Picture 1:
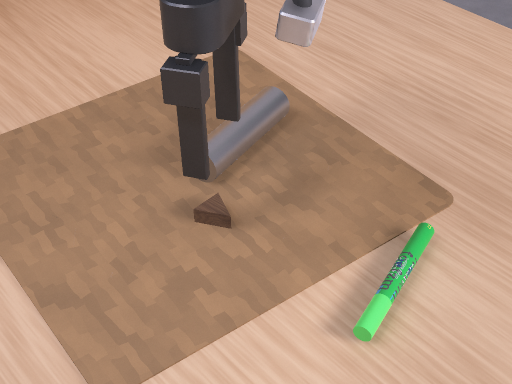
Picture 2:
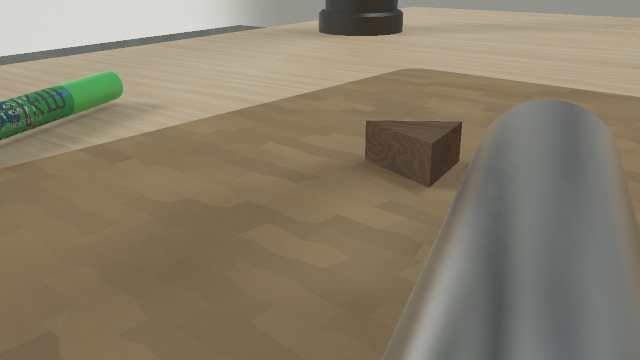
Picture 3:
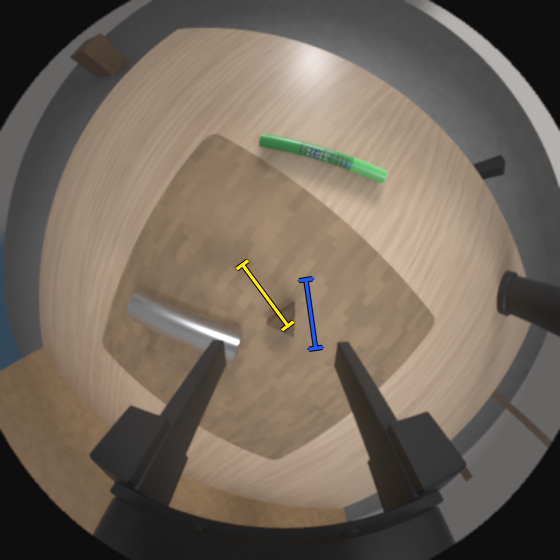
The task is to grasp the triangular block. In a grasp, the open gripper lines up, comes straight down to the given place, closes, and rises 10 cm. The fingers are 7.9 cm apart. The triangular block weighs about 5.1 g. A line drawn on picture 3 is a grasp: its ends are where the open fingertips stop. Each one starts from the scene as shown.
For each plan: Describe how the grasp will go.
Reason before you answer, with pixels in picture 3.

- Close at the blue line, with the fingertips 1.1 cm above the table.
Open fingertips: [305, 279] and [315, 348]
Way in: clear.
Between the pads: nothing. They close 0.4 cm to the side of it.
Answer: The fingers miss it, and close on air.

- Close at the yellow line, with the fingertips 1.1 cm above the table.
Open fingertips: [242, 264] and [287, 325]
Way in: a finger hits the triangular block at [294, 323].
Answer: A finger hits the triangular block on the way in.
